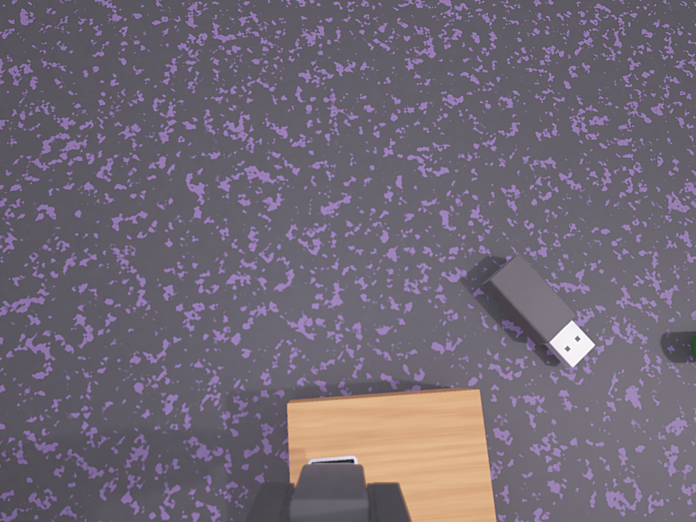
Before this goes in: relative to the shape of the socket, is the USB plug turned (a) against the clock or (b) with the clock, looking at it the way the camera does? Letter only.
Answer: b
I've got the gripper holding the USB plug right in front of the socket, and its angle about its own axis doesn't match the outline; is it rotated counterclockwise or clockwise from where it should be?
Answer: It's rotated 4° clockwise from where it should be.
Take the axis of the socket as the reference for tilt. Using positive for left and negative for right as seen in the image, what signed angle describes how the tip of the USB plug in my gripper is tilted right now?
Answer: -4°
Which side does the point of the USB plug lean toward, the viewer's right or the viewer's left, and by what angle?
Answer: The viewer's right, 4°
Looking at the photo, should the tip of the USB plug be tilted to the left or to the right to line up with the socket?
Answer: To the left.
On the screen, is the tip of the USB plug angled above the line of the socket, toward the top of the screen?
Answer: Yes
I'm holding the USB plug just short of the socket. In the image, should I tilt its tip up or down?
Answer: Down
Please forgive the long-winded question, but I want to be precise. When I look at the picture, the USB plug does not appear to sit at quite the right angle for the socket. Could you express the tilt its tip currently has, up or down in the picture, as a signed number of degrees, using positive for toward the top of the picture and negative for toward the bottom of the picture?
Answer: +4°
